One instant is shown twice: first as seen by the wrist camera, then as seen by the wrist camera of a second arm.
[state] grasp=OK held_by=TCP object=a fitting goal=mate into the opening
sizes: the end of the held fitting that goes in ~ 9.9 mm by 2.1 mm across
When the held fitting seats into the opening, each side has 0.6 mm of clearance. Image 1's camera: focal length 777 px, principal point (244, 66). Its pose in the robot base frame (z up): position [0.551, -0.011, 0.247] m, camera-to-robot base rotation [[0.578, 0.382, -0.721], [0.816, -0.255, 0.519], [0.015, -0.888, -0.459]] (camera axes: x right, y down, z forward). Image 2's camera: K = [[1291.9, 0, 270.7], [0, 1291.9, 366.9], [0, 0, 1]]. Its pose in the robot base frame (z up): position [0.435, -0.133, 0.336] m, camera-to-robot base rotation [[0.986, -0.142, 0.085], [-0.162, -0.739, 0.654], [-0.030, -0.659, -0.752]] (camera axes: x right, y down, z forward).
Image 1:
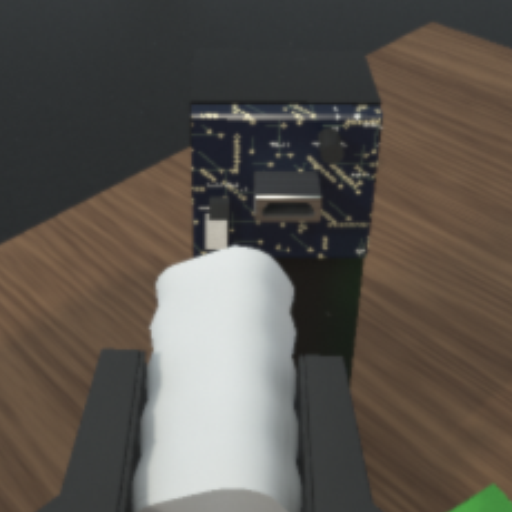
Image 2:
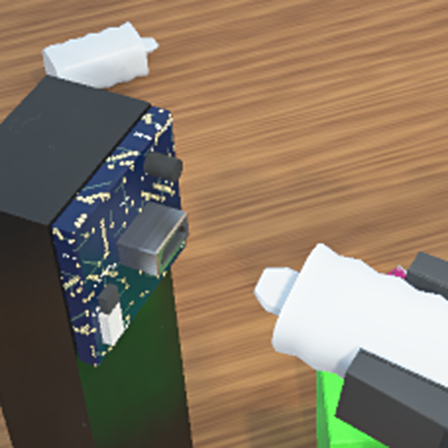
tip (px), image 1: (226, 251)
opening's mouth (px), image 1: (288, 209)
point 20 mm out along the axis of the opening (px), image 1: (294, 271)
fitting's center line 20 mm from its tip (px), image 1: (222, 346)
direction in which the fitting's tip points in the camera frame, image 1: [0.01, -0.59, 0.81]
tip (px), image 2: (260, 280)
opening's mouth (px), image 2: (173, 244)
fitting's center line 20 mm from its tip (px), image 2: (348, 320)
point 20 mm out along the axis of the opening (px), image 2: (254, 269)
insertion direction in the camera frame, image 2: [-0.91, -0.30, 0.30]
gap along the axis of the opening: 28.6 mm
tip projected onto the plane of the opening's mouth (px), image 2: (137, 242)
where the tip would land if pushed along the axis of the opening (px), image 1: (227, 163)
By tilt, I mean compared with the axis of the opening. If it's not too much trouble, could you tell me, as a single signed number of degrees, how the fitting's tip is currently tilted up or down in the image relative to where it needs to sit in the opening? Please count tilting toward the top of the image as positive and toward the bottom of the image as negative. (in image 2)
+7°
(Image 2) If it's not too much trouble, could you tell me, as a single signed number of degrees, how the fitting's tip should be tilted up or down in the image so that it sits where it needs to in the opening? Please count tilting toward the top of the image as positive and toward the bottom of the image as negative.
-7°
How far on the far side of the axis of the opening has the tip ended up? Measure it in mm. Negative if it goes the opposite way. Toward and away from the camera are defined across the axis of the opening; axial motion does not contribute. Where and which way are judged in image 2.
-18.6
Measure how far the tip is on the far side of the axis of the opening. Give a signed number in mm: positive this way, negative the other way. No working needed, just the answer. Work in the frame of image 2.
-18.6
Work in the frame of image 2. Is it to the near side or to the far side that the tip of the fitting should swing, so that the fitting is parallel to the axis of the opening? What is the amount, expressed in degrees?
6 deg to the far side
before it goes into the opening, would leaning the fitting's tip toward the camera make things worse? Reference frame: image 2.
yes
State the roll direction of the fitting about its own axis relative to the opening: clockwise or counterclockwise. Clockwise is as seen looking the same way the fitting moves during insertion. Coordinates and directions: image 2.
counterclockwise
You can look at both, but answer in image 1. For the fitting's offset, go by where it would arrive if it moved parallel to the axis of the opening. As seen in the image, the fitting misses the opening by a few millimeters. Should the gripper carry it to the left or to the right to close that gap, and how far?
To the right, 13.0 mm
